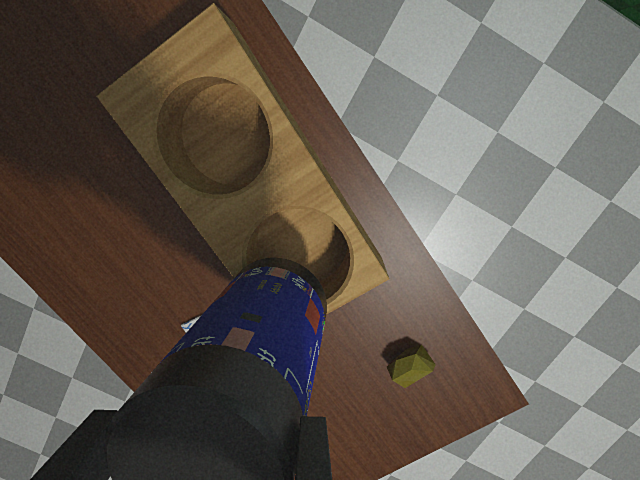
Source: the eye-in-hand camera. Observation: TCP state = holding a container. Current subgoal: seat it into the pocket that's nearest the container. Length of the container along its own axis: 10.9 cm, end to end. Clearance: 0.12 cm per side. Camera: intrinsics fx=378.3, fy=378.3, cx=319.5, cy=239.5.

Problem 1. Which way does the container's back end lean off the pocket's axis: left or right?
Left
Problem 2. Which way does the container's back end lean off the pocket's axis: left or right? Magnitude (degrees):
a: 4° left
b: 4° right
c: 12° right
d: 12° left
a
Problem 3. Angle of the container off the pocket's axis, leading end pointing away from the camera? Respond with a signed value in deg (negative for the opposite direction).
0
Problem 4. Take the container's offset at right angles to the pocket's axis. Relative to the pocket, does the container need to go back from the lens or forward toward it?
Forward toward the lens, 25.6 mm.
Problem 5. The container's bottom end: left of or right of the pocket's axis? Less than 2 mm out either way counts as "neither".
Left
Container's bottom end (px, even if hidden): [278, 303]
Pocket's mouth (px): [297, 261]
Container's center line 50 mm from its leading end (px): [253, 354]
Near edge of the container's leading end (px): [289, 262]
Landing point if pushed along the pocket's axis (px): [279, 300]
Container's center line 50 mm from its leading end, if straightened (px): [261, 357]
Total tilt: 4°
